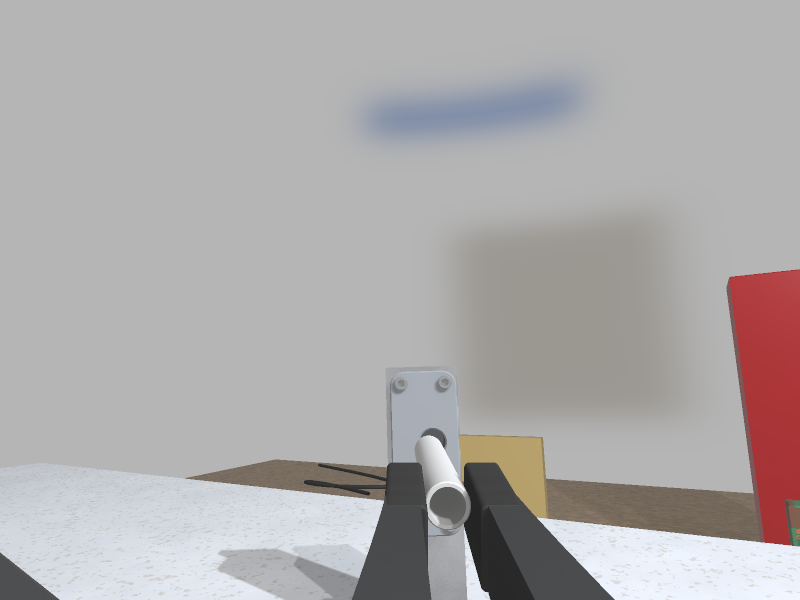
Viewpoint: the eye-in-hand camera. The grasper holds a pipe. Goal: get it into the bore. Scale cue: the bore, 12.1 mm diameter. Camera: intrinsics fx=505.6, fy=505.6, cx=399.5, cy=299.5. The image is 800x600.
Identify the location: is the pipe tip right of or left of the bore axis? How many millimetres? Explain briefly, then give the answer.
Tip at (428, 450), bore at (432, 442)
Gap along the axis ≈ 28.7 mm
Pushed straight in, it lands at (425, 441)
Its miss has a component of 6.9 px left
Scale that way ≈ 2.13 px/mm
Offset = 6.9 / 2.13 = 3.2 mm
Final answer: left, 3.2 mm

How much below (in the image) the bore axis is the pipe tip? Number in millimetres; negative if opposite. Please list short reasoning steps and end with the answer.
Tip at (428, 450), bore at (432, 442)
Gap along the axis ≈ 28.7 mm
Pushed straight in, it lands at (425, 441)
Its miss has a component of 0.8 px up in the image
Scale that way ≈ 2.19 px/mm
Offset = 0.8 / 2.19 = 0.4 mm
Final answer: -0.4

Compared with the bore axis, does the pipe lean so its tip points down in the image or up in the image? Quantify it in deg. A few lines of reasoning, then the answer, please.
Tip at (428, 450)
50 mm back along its center line: (437, 476)
If it were straight, that would be at (435, 471)
The difference has a component of 4.5 px down in the image
At about 3.29 px/mm, that's 4.5 / 3.29 = 1.4 mm
Its back end leans asin(1.4 / 50) = 2° that way, so its tip points up in the image
Final answer: up, 2°

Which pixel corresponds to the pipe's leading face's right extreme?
(442, 450)

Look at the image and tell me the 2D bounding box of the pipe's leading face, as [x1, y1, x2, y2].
[414, 435, 442, 464]

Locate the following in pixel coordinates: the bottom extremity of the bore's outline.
(432, 455)

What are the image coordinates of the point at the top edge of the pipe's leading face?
(428, 435)

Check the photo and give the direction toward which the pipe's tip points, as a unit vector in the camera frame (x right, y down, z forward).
[0.00, 0.13, 0.99]
